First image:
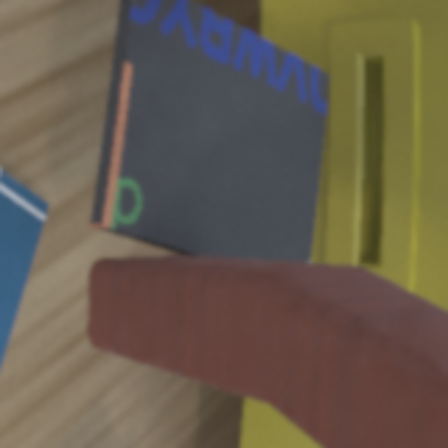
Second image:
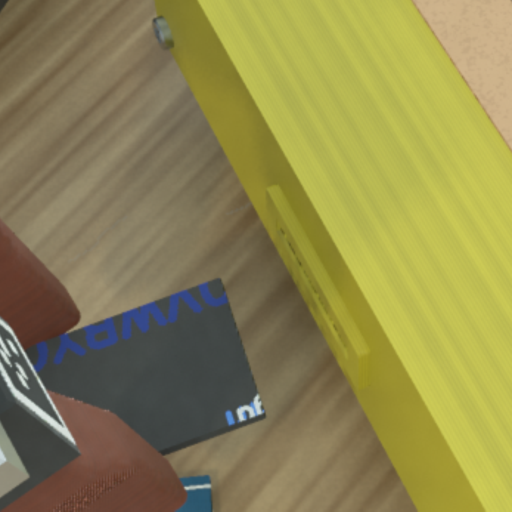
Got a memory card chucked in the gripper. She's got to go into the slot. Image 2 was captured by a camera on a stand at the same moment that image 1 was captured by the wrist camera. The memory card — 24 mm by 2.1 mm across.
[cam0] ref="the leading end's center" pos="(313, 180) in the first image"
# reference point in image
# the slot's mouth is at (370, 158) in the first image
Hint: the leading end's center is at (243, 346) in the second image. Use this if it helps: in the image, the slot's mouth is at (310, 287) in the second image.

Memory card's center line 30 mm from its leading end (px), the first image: (129, 102)
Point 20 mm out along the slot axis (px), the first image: (296, 134)
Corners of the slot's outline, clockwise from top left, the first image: (361, 56), (381, 54), (377, 263), (356, 263)
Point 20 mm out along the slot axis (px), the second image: (190, 337)
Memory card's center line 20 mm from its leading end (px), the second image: (117, 391)
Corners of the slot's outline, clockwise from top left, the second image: (277, 221), (345, 347), (345, 356), (277, 231)
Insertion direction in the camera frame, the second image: [0.91, -0.35, 0.23]
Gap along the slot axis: 13.2 mm
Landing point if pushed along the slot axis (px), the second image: (322, 312)
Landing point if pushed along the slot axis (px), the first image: (360, 193)
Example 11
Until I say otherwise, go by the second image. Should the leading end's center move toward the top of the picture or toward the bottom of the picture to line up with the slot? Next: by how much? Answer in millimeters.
Up, 4.2 mm
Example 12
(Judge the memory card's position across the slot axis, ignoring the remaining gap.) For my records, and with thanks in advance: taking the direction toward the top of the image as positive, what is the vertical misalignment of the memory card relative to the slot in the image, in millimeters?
-4.2 mm
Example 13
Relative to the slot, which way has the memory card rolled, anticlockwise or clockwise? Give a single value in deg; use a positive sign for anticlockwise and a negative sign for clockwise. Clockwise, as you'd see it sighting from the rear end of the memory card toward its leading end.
0
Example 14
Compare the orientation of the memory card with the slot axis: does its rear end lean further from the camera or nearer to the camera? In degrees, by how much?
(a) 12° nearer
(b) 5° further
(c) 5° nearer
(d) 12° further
d
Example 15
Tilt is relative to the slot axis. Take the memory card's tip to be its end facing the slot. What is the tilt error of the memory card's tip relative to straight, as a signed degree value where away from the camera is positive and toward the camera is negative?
-12°
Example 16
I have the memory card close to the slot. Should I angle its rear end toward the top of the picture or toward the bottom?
Bottom
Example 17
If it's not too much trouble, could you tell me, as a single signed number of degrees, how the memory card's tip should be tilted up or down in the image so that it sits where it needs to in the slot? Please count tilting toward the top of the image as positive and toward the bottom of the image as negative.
+3°
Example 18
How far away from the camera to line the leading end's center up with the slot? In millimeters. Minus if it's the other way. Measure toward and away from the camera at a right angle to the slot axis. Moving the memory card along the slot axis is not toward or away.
0.8
